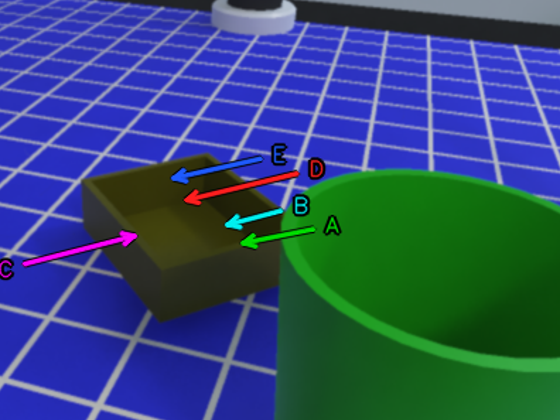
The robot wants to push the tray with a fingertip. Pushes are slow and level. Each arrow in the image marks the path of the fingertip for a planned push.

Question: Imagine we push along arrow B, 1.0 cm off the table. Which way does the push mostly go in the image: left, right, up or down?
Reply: left

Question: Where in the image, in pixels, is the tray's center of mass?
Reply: (186, 235)

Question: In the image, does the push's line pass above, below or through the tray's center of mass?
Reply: Through it

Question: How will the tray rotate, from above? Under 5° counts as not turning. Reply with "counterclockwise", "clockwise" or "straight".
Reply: straight
